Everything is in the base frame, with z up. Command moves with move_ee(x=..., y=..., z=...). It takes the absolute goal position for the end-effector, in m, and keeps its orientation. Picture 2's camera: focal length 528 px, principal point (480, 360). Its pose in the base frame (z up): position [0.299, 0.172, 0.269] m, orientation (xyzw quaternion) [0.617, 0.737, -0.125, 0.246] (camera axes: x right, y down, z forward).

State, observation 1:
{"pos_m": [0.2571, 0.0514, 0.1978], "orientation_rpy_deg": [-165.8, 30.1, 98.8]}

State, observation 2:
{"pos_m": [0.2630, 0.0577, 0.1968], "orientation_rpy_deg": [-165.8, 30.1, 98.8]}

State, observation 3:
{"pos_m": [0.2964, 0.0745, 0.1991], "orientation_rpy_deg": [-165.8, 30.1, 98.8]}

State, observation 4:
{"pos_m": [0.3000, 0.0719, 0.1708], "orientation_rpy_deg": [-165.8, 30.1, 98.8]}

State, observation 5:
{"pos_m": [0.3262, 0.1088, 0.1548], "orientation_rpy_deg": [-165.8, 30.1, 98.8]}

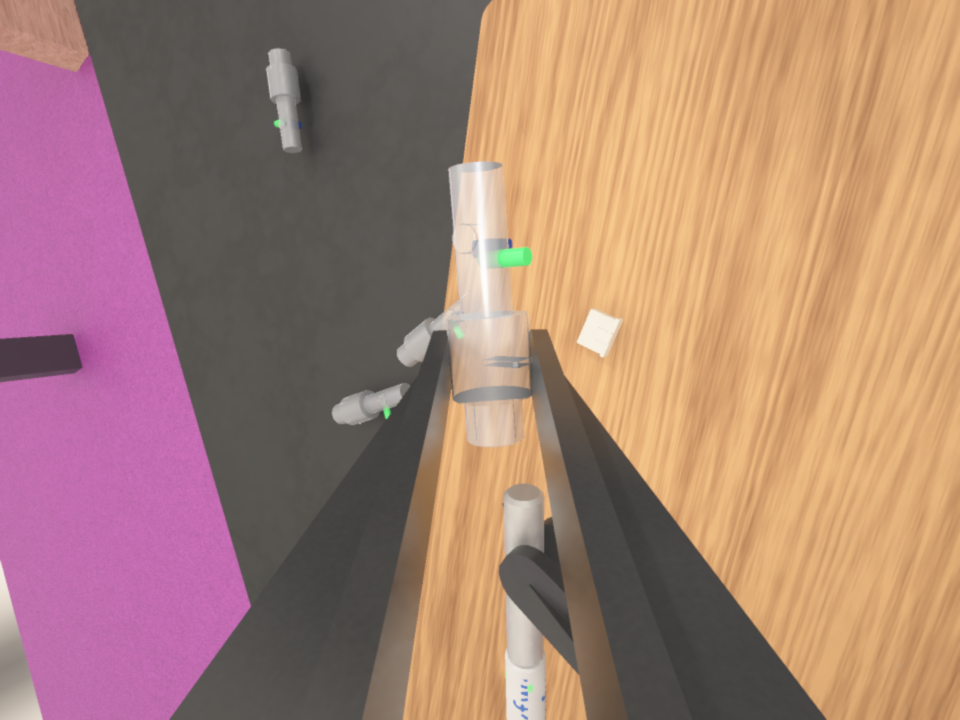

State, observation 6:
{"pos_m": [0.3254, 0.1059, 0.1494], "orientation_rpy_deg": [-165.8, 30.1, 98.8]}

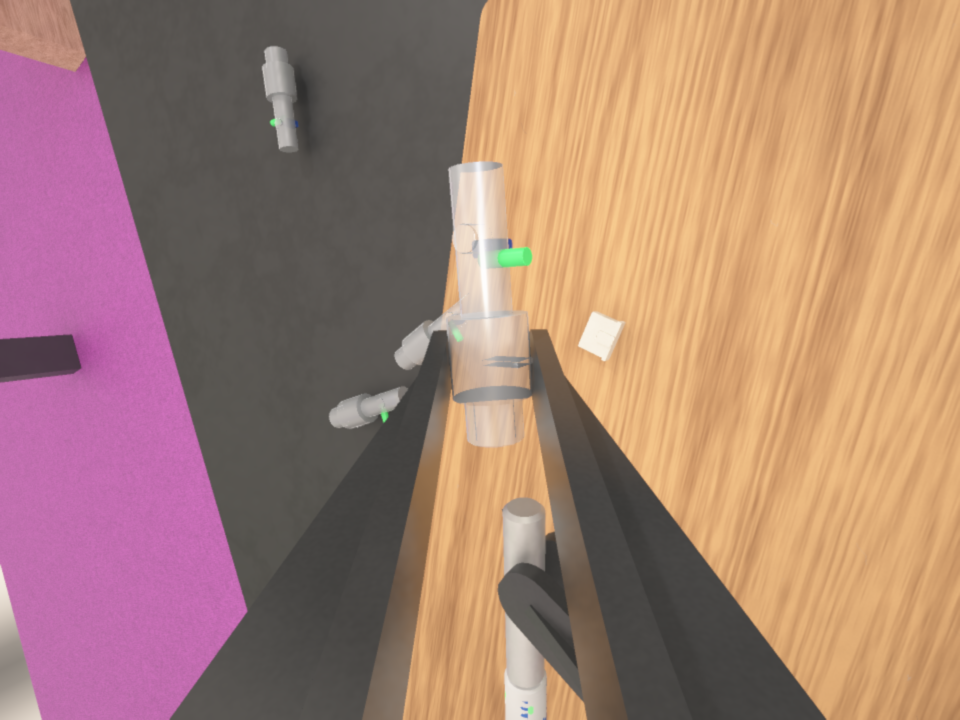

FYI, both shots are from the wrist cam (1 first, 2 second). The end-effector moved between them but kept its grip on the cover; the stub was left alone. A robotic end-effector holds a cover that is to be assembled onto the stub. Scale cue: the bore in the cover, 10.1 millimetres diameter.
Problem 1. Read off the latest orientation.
[-165.8, 30.1, 98.8]
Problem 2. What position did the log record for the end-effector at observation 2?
[0.2630, 0.0577, 0.1968]
